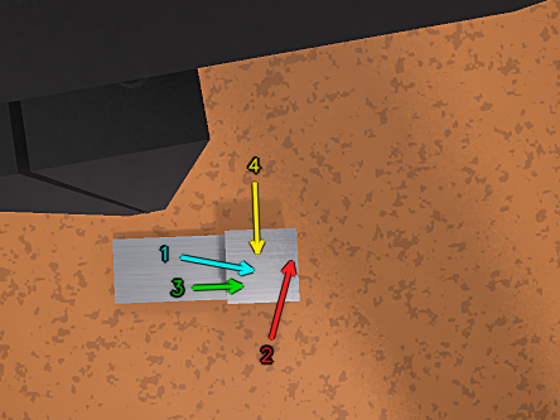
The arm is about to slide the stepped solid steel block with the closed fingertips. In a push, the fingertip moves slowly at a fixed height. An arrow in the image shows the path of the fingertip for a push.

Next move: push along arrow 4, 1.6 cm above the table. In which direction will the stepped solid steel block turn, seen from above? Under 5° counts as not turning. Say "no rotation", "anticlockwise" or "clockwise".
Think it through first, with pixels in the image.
The push goes from (254, 183) to (257, 252).
In the image, it goes mostly down.
The center of mass is at (231, 266).
The push's line passes right of the center of mass.
Pushing down, right of the center of mass, turns it clockwise.
Answer: clockwise
